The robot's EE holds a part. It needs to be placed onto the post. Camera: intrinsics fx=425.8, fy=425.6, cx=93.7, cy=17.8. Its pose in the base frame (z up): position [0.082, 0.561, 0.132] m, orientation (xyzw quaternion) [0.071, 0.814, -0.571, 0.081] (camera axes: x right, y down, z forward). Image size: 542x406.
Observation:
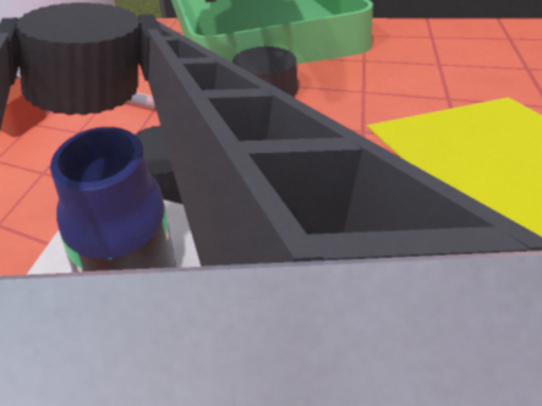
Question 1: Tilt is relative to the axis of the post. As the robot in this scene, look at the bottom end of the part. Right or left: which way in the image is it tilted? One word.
left
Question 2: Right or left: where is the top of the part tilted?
right
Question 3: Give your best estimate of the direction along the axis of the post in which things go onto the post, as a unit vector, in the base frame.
[0.00, 0.00, -1.00]
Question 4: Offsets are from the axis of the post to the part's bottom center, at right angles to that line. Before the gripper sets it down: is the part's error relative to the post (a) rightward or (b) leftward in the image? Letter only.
a
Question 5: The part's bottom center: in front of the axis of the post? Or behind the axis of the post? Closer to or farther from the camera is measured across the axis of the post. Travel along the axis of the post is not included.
Behind
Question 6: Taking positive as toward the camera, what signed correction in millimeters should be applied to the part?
+3 mm
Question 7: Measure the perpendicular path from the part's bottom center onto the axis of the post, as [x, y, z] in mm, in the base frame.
[0.3, 3.5, 0.0]
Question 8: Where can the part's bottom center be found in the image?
(79, 84)
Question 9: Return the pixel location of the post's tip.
(95, 154)
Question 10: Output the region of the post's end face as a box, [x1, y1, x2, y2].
[51, 126, 141, 187]
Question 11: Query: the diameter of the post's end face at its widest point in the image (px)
92 px
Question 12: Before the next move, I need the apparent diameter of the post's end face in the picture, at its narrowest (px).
57 px
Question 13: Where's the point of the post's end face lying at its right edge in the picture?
(139, 141)
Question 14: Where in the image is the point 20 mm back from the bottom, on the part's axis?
(78, 29)
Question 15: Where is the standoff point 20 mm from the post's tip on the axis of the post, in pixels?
(83, 106)
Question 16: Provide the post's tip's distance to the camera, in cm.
16.0 cm
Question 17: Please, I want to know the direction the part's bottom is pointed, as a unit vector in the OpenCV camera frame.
[0.01, 0.95, 0.33]
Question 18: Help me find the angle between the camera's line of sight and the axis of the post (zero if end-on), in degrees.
53°
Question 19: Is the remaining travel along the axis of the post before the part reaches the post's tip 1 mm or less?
No
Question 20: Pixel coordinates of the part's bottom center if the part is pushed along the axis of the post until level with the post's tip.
(96, 147)
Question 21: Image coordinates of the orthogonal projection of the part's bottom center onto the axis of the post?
(78, 89)
